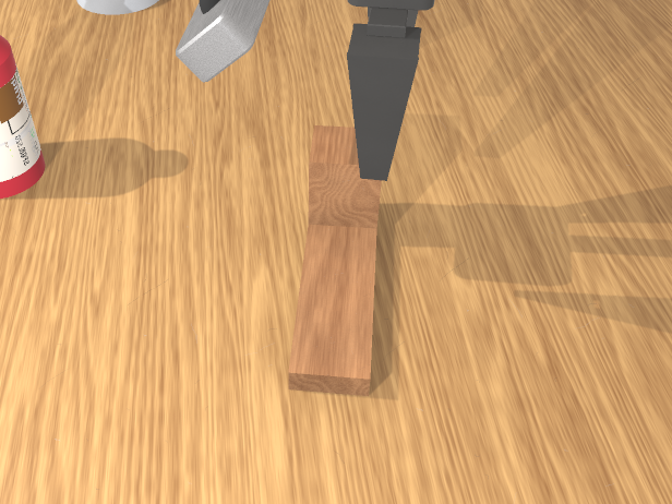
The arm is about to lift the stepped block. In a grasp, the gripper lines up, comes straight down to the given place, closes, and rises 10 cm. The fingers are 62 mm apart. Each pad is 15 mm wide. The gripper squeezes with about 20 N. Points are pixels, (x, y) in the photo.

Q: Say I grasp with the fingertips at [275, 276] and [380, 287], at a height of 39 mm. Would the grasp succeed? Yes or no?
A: No
